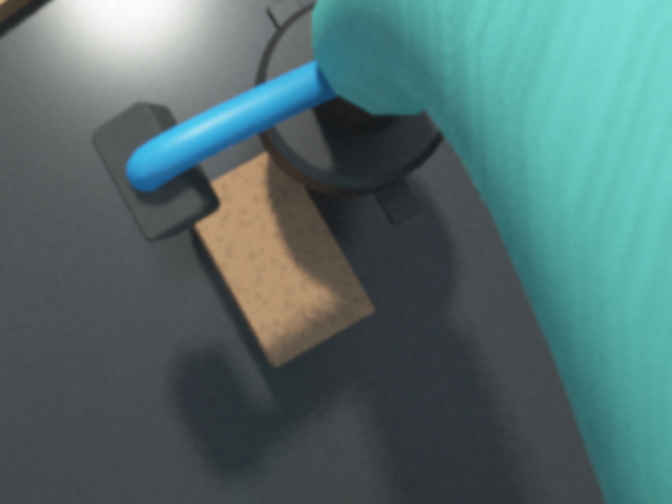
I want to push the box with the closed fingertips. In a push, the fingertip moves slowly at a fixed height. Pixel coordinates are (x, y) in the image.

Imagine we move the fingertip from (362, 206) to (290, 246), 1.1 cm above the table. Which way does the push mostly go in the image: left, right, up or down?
left

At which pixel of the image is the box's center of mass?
(274, 257)

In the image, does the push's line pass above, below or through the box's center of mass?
Through it

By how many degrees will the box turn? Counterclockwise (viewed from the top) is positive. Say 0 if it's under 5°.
0
